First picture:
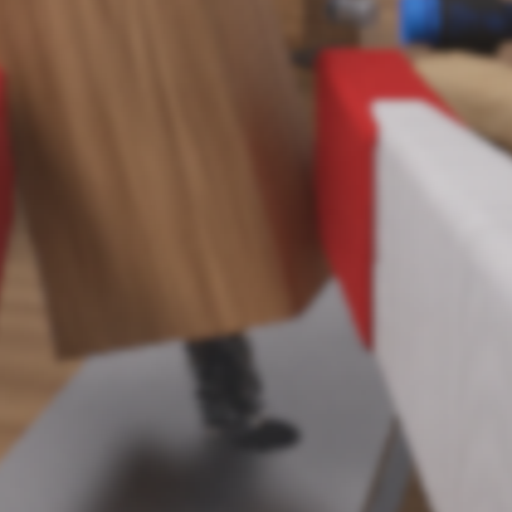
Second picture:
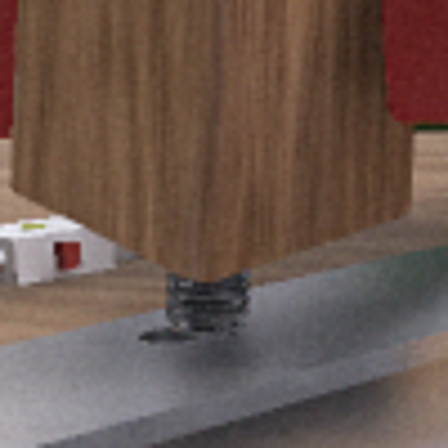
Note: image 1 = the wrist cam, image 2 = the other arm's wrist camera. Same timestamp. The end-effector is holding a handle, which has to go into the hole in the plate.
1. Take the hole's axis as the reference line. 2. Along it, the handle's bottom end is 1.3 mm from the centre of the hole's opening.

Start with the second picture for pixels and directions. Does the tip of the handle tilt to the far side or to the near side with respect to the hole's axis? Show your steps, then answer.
If it were straight, the handle would be seen about 80° from end-on
It's seen about 64° from end-on
Its top leans 80 - 64 = 16° to the near side, so its tip points to the far side
=> far side

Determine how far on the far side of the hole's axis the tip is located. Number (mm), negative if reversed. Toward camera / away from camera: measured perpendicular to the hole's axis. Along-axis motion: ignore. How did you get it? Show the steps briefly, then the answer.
The second picture: tip at [206, 321], hole at [184, 333]
The first picture: tip at [236, 422], hole at [261, 434]
Let g be the gap along the axis, d the offset away from the second picture's camera, and s the offset to the right in the second picture
s ≈ 2.2 mm
In the second picture it looks 1.0 mm out along the axis: 0.98 g + 0.17 d = 1.0
In the first picture it looks -2.7 mm across the axis (right is positive): 0.6 d - 0.8 s = -2.7
Solving: g = 1.3 mm, d = -1.6 mm
=> -1.6

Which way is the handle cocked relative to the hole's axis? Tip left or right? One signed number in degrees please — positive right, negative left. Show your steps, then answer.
Tip at [206, 321]
20 mm back along its center line: [215, 124]
If it were straight, that would be at [188, 112]
The difference has a component of 25.5 px right
At about 10.85 px/mm, that's 25.5 / 10.85 = 2.4 mm
Its top leans asin(2.4 / 20) = 7° that way, so its tip points left
=> -7
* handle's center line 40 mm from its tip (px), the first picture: [146, 64]
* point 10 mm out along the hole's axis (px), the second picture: [175, 230]
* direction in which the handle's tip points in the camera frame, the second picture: [-0.09, 0.92, 0.38]
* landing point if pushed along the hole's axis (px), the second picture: [207, 333]
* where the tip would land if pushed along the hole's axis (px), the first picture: [236, 433]

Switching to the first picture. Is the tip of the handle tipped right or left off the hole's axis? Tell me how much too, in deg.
right, 15 deg
